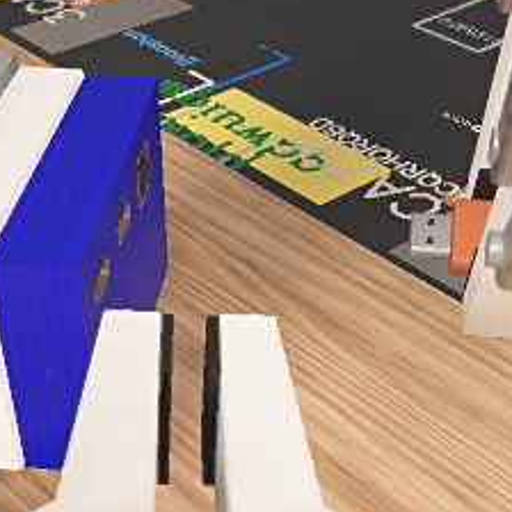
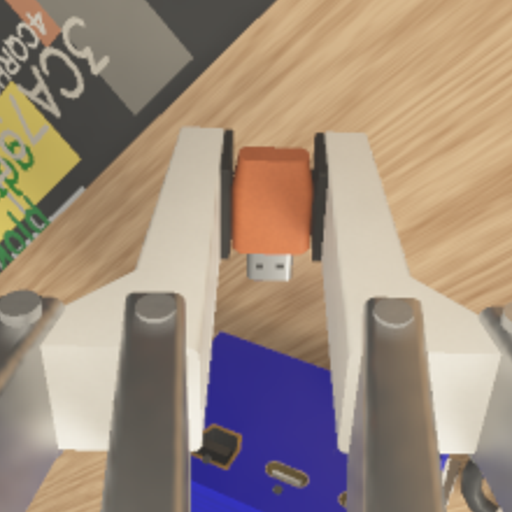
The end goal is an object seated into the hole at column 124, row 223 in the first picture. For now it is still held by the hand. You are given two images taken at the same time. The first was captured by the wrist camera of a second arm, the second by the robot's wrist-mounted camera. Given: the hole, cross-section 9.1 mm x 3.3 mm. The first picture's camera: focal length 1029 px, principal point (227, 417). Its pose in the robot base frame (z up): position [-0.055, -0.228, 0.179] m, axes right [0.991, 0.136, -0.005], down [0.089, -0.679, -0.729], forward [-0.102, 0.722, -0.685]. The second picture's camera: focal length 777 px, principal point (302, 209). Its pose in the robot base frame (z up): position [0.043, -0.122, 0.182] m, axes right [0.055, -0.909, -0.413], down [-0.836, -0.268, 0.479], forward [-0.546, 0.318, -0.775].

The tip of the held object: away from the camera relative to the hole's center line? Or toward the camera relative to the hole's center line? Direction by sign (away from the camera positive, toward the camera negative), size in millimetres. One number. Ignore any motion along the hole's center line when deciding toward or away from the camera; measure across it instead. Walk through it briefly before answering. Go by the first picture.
The first picture: tip at (410, 233), hole at (124, 223)
The second picture: tip at (269, 276), hole at (286, 474)
Let g be the gap along the axis, d the offset away from the first picture's camera, and s the offset downward in the first picture
s ≈ -1.8 mm
In the first picture it looks 48.9 mm out along the axis: 0.98 g + 0.21 d = 48.9
In the second picture it looks -5.7 mm across the axis (right is positive): -0.57 d + 0.82 s = -5.7
Solving: g = 48.3 mm, d = 7.4 mm
=> 7.4
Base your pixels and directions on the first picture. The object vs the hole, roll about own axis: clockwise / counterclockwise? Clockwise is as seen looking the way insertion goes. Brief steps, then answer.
Across its tip, its midline runs from (408, 254) to (411, 213)
Matched to the hole, that would run from (409, 246) to (410, 220)
So it's rolled about 26° counterclockwise
=> Counterclockwise
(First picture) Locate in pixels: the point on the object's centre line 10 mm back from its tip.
(469, 237)
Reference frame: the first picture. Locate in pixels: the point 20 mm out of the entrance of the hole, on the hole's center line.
(240, 232)
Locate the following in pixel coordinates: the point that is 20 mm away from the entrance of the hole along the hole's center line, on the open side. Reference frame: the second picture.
(291, 408)
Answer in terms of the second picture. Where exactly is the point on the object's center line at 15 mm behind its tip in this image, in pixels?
(271, 207)
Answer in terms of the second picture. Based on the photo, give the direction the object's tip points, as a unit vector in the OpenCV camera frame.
[-0.06, 0.84, 0.54]
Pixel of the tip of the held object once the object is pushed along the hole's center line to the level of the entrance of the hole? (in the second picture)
(262, 453)
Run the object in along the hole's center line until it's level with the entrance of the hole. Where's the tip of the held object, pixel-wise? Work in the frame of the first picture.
(133, 214)
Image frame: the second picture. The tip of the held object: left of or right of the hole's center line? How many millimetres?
5.5 mm left
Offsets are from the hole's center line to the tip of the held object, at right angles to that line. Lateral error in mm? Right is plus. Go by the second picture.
-5.5 mm
